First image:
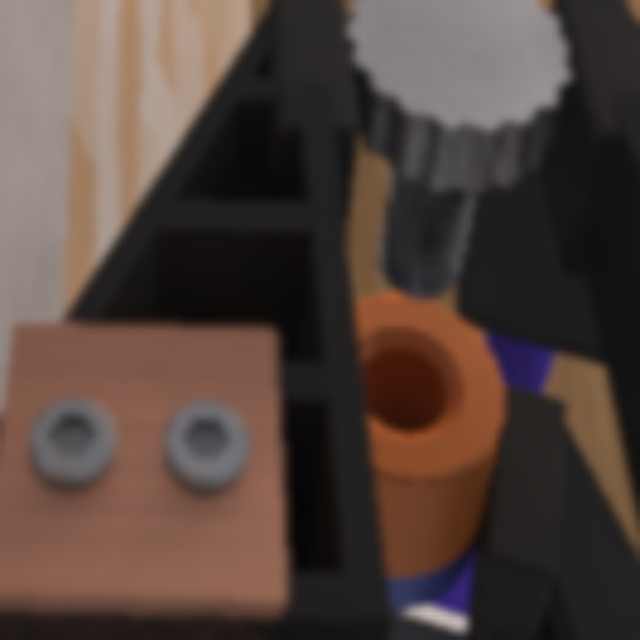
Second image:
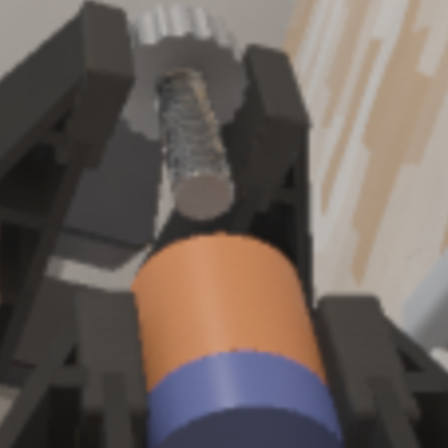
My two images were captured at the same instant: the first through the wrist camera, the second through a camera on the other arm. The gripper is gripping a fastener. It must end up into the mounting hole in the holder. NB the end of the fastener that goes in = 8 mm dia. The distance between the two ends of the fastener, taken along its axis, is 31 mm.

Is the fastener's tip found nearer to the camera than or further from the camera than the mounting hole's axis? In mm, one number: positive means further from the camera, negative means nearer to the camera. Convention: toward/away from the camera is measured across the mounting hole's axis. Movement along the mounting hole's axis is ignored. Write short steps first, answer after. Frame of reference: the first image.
Leading end at (417, 265), mounting hole at (404, 381)
Gap along the axis ≈ 14.5 mm
Pushed straight in, it lands at (403, 355)
Its miss has a component of 25.0 px further from the camera
Scale that way ≈ 9.13 px/mm
Offset = 25.0 / 9.13 = 2.7 mm
Answer: +2.7
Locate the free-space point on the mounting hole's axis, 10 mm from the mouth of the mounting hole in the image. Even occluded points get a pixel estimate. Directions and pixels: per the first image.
(414, 320)
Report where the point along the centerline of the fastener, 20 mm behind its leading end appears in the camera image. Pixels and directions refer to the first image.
(442, 125)
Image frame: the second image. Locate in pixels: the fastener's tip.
(203, 197)
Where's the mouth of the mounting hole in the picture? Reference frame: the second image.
(213, 297)
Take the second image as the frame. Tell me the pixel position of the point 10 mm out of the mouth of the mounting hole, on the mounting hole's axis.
(202, 238)
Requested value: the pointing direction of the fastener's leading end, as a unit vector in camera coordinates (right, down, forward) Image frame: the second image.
[0.00, 0.53, -0.85]
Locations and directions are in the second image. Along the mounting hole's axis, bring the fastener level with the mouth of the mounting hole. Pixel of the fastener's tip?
(220, 279)
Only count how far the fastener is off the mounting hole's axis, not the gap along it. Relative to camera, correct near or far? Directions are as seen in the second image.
Far
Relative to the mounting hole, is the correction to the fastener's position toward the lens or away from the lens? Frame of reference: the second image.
Away from the lens
